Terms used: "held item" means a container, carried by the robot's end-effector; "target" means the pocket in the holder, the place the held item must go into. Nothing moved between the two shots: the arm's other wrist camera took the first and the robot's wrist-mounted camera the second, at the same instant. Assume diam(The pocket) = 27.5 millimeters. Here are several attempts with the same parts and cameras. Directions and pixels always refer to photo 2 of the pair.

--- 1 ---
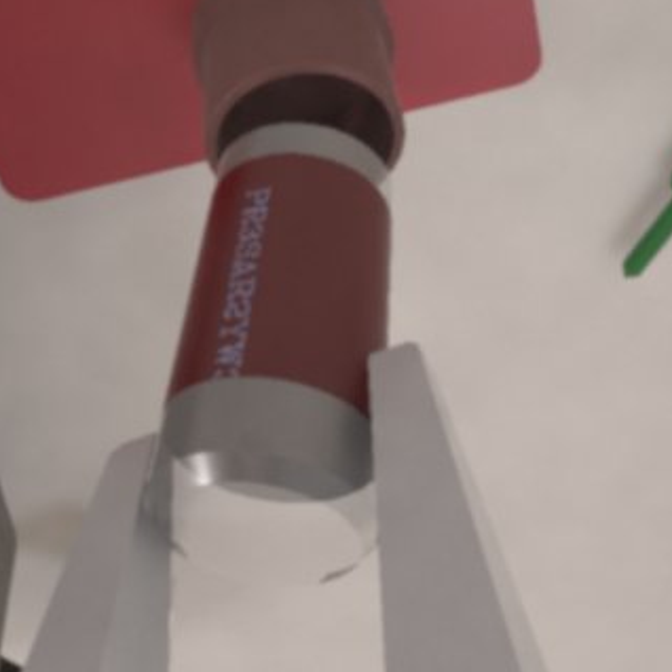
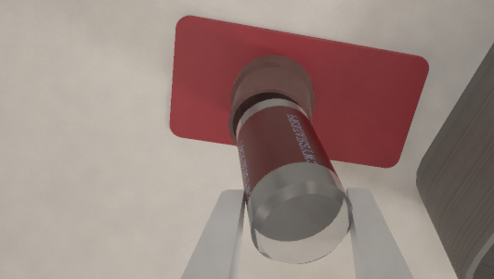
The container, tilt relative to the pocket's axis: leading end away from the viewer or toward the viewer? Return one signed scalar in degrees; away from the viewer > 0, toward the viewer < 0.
0.0
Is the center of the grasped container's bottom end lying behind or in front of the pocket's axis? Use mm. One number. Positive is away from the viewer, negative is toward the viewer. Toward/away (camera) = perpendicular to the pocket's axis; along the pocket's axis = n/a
-1.6

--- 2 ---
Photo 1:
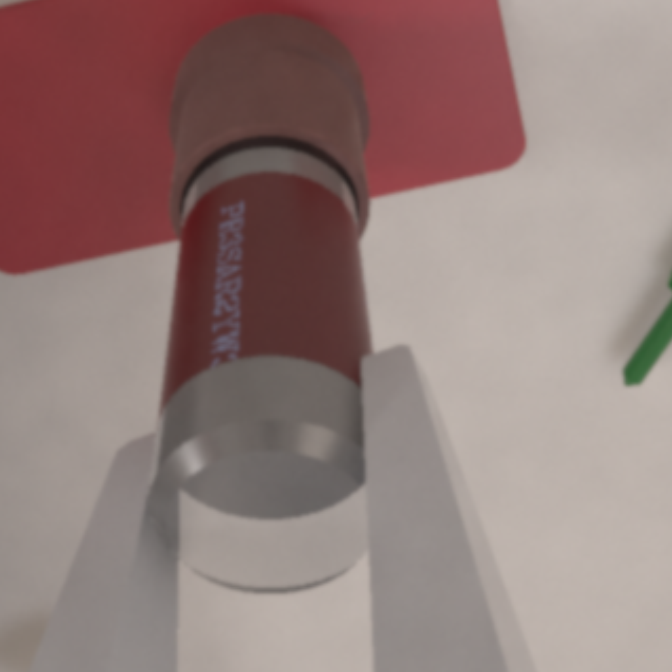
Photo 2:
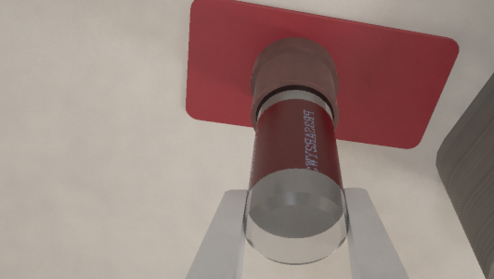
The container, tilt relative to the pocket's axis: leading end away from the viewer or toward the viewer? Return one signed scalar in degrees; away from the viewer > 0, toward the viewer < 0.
0.0
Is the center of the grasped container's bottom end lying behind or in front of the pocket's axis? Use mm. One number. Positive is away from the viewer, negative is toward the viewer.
0.0
